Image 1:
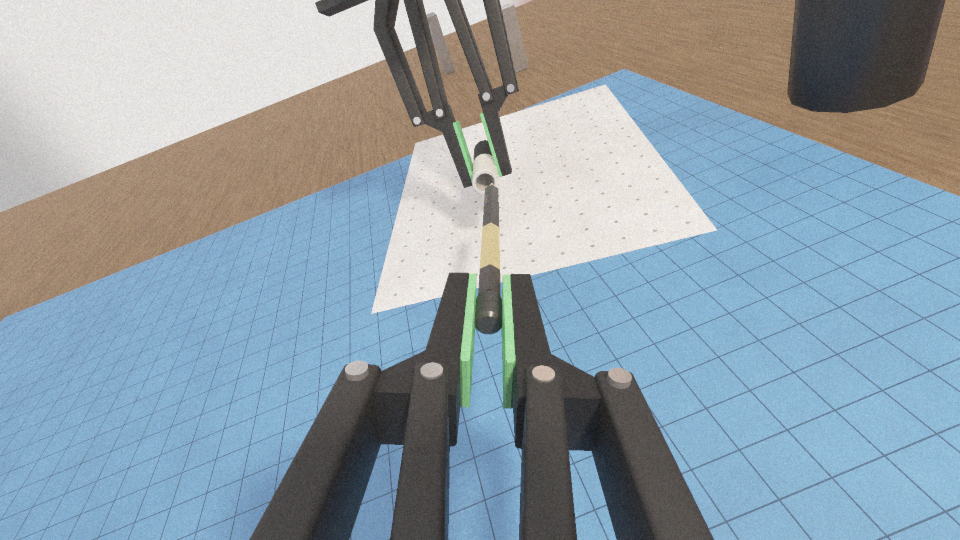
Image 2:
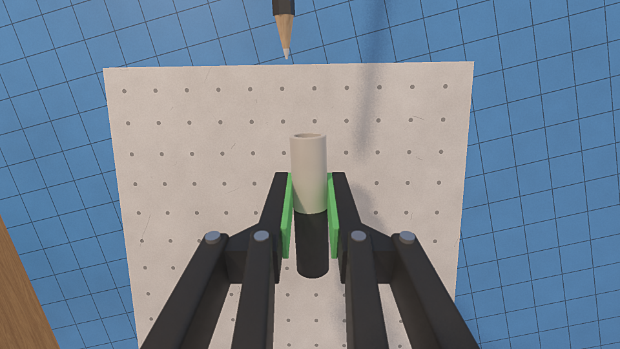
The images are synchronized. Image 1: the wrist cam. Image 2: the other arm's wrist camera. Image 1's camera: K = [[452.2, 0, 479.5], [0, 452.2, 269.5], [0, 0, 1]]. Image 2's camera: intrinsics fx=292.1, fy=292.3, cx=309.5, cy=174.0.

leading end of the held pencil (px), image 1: (491, 184)
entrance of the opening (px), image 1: (485, 182)
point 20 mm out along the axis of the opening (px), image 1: (485, 195)
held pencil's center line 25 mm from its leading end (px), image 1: (491, 199)
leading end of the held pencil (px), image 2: (286, 59)
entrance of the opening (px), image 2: (307, 135)
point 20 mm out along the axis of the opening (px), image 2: (305, 85)
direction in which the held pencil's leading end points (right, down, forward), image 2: [0.04, 0.93, 0.36]
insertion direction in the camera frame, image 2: [0.04, 0.96, 0.29]
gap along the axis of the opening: 29.4 mm
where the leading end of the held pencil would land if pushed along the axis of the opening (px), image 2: (291, 139)
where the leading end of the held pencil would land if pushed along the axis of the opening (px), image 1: (491, 166)
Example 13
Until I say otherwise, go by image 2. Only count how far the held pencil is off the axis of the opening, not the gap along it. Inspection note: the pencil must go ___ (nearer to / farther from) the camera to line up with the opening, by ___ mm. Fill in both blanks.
Farther from, 8.3 mm
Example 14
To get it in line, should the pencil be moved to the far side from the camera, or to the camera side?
To the far side from the camera, 8.3 mm.
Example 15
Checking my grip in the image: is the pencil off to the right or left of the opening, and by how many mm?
Left, 6.8 mm
